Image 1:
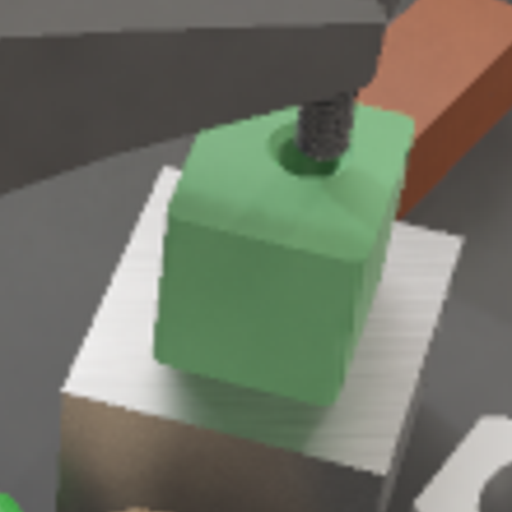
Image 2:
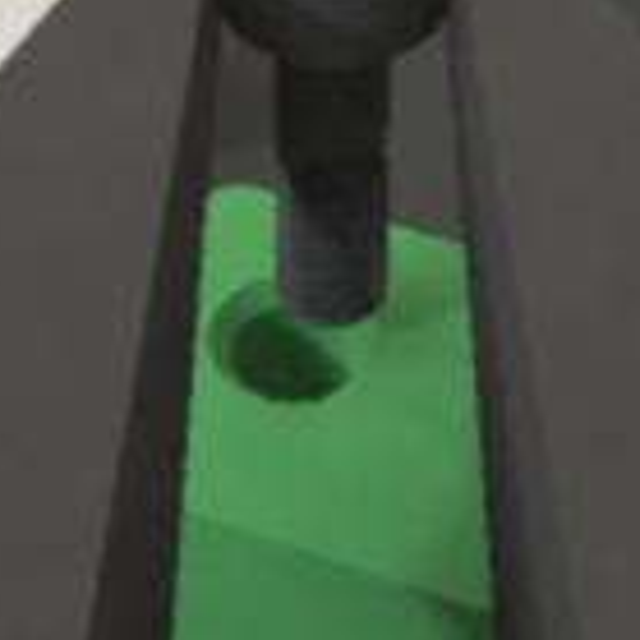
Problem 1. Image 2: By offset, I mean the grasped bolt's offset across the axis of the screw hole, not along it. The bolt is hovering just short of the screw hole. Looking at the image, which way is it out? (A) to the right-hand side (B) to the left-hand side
A
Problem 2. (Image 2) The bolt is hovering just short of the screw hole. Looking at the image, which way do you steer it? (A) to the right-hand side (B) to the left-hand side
B
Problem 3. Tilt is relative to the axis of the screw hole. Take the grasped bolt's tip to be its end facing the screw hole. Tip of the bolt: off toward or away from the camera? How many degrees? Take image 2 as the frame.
Away, 2°
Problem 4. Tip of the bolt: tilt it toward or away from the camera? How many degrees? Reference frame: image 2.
Toward, 2°
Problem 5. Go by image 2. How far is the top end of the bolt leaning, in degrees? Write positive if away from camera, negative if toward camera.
-2°
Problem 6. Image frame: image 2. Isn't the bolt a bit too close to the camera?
No
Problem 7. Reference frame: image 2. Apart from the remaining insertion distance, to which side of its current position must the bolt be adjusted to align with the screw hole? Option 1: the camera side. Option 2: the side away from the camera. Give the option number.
1
